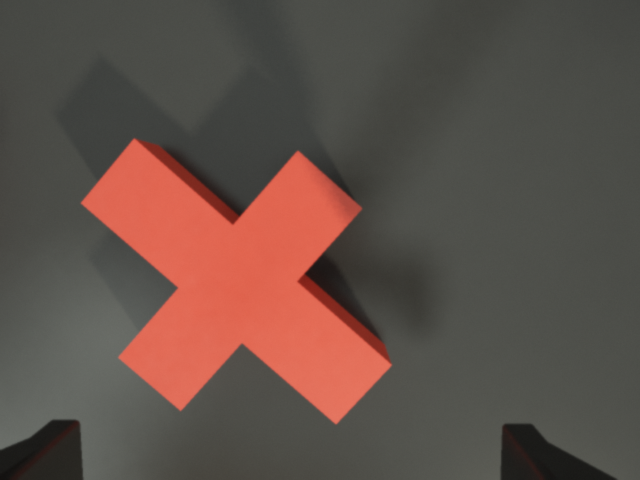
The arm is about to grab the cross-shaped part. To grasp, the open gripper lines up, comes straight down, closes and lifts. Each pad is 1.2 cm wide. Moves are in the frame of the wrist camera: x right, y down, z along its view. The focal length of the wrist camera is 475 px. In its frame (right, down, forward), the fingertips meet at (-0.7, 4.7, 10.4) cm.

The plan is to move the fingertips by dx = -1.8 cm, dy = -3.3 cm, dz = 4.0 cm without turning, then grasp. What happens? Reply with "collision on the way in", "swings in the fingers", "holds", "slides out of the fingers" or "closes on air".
holds
